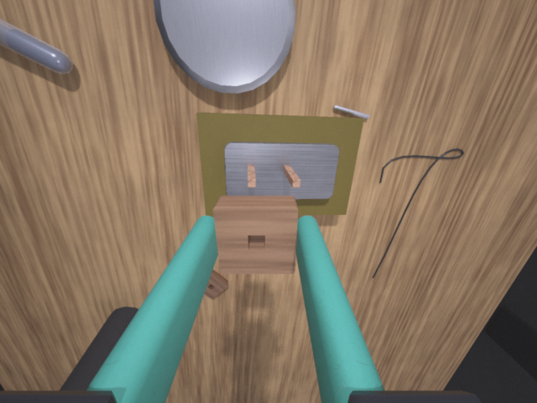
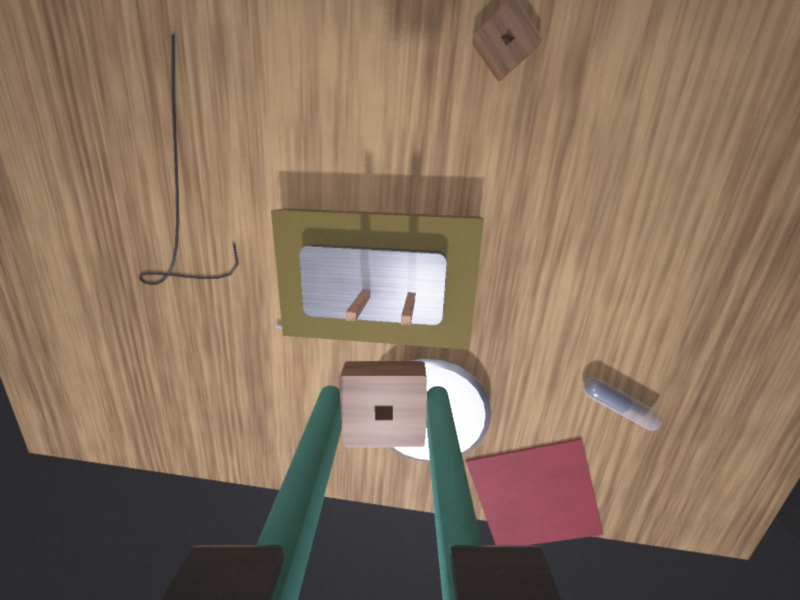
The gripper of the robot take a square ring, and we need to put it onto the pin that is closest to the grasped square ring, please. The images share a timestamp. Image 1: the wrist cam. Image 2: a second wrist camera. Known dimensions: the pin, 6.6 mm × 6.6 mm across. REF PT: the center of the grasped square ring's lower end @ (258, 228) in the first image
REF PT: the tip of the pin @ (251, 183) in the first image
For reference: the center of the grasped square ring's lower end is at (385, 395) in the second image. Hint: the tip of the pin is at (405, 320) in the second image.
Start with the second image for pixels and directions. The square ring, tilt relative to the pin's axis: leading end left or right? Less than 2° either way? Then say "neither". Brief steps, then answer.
Leading end at (385, 395)
10 mm back along its center line: (384, 410)
If it were straight, that would be at (381, 410)
The difference has a component of 2.3 px right
At about 2.46 px/mm, that's 2.3 / 2.46 = 0.9 mm
Its tail end leans asin(0.9 / 10) = 5° that way, so its leading end points left
So: Left

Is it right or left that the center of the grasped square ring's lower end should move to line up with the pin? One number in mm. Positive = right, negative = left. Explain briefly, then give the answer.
Leading end at (385, 395), pin at (405, 320)
Gap along the axis ≈ 78.5 mm
Pushed straight on, it lands at (402, 324)
Its miss has a component of 1.9 px left
Scale that way ≈ 1.51 px/mm
Offset = 1.9 / 1.51 = 1.3 mm
So: +1.3

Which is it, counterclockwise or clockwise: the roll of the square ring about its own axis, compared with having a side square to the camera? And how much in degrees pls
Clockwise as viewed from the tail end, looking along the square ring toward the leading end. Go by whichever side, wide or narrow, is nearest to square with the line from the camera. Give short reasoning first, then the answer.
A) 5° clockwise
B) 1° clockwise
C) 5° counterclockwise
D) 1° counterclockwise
Across its leading end, its midline runs from (346, 395) to (424, 395)
Square to the camera, that would run from (346, 392) to (424, 398)
So it's rolled about 5° counterclockwise
So: C

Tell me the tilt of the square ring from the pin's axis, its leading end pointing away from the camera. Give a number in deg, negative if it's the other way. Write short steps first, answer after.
If it were straight, the square ring would be seen about 36° from end-on
It's seen about 35° from end-on
Its tail end leans 36 - 35 = 1° toward the camera, so its leading end points away from the camera
So: +1

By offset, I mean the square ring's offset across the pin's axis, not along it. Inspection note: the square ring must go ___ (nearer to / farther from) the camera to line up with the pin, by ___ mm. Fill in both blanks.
Nearer to, 3.8 mm

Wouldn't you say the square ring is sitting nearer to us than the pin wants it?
No
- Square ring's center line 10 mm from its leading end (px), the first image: (256, 240)
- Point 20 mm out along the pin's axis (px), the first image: (252, 192)
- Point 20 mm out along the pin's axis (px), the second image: (403, 332)
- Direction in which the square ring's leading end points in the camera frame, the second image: [0.00, -0.32, 0.95]
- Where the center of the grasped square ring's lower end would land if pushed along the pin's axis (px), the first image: (254, 179)
